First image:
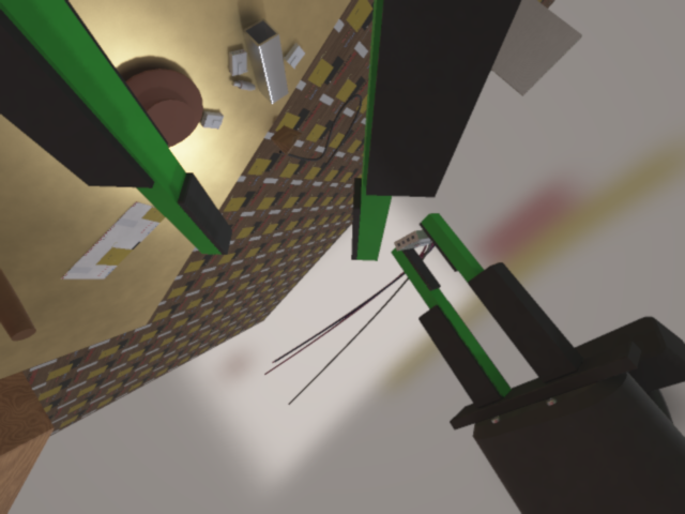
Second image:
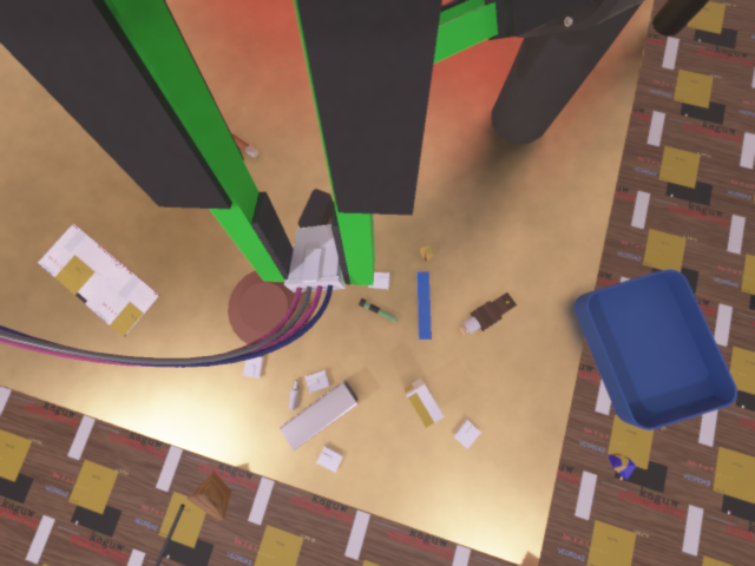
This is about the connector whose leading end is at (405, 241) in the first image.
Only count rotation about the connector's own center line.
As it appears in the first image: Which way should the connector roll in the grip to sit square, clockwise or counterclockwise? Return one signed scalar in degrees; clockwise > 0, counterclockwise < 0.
-15
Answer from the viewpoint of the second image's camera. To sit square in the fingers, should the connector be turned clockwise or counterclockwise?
Clockwise
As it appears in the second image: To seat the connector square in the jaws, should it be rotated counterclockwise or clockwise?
Clockwise
